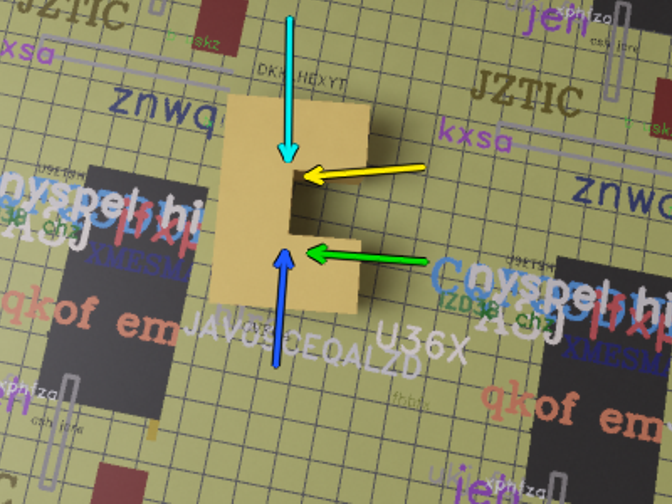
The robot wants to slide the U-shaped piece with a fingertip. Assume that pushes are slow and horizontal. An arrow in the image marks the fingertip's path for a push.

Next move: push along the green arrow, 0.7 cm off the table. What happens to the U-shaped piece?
It slides, and turns clockwise by about 20° (seen from above).
